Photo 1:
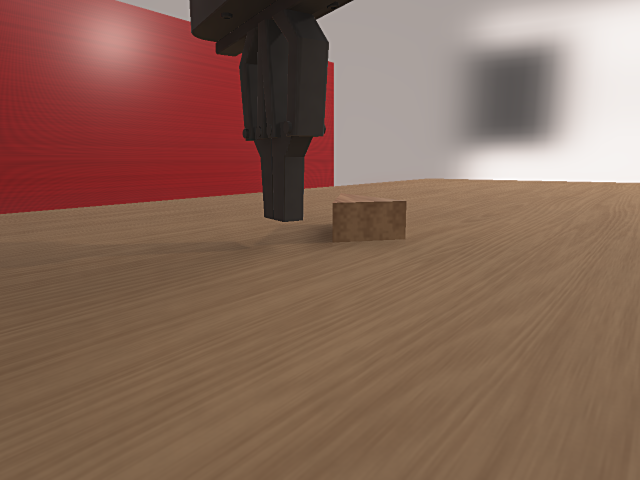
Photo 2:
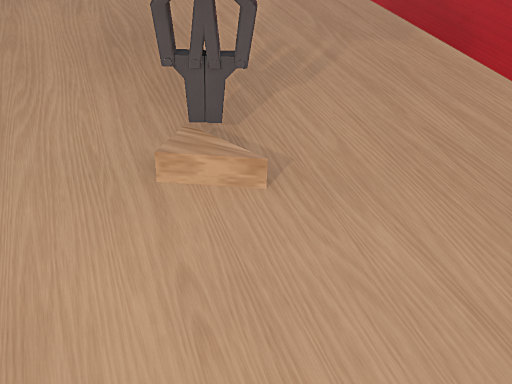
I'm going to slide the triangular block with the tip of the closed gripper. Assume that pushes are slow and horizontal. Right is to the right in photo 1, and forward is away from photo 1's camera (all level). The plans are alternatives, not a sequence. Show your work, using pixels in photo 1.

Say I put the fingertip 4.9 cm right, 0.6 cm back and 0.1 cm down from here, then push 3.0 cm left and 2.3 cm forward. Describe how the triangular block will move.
Center of mass: (358, 216)
Path: (393, 222) to (325, 216)
Looking along the push, its line passes 1.7 cm left of the center of mass.
Pushing on the left turns it clockwise.
Answer: It slides, and turns clockwise by about 40° (seen from above).

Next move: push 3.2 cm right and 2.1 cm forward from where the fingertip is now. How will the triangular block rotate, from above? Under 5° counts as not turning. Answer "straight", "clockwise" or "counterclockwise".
Center of mass: (358, 216)
Path: (283, 218) to (350, 212)
Looking along the push, its line passes 0.1 cm right of the center of mass.
The fingertip meets that side 40° from head-on, so it slides along it, and the force ends up right of the center of mass.
That turns it counterclockwise.
Answer: counterclockwise
